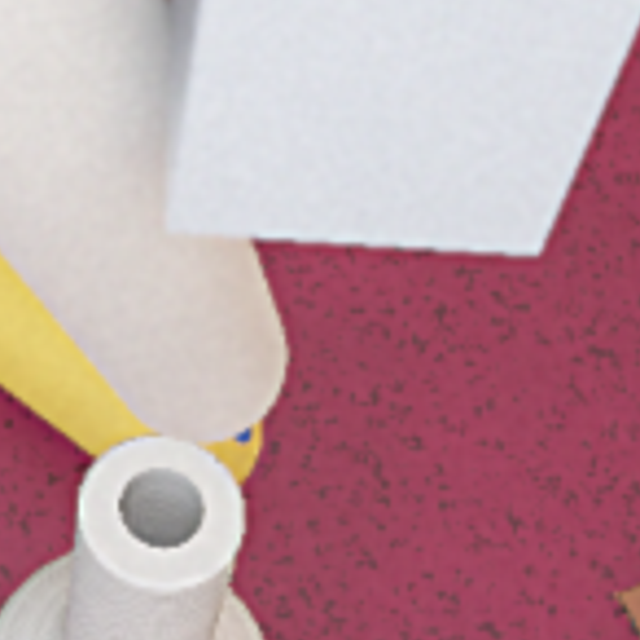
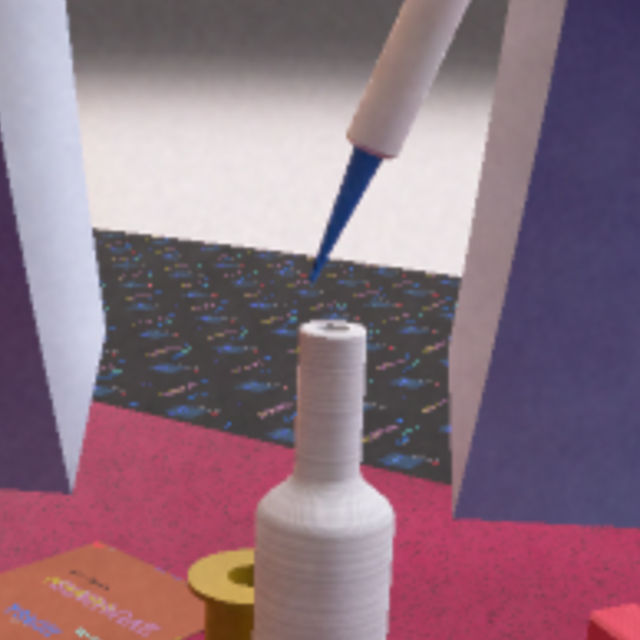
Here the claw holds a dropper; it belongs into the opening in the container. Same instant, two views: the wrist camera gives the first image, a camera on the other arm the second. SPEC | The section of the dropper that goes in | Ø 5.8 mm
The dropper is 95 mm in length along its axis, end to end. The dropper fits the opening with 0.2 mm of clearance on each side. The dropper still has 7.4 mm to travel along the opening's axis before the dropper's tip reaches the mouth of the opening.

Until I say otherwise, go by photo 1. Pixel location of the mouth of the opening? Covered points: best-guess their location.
[162, 507]
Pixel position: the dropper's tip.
[244, 435]
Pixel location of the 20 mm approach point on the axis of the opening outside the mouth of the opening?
[188, 369]
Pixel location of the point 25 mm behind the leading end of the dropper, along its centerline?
[201, 360]
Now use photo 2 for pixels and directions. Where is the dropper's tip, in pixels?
[311, 281]
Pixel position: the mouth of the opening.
[333, 327]
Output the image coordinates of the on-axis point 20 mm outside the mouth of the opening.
[337, 213]
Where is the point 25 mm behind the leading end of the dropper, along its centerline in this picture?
[368, 152]
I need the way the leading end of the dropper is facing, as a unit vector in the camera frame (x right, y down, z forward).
[-0.39, 0.86, 0.33]
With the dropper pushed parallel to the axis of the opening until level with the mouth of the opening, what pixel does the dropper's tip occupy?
[309, 322]
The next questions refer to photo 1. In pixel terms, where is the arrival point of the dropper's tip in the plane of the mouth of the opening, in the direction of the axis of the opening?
[231, 483]
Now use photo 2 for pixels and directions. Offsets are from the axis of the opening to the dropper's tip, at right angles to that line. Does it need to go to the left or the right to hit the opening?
right
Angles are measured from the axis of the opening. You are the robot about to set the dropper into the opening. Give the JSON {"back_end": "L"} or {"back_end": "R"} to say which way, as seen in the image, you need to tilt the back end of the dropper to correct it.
{"back_end": "L"}
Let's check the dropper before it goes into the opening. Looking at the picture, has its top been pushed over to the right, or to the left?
Right
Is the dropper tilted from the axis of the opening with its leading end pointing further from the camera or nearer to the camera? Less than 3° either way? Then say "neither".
further
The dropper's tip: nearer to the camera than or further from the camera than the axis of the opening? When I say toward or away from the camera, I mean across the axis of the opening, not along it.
further
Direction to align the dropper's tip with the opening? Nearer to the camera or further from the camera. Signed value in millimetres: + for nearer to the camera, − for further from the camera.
3.6
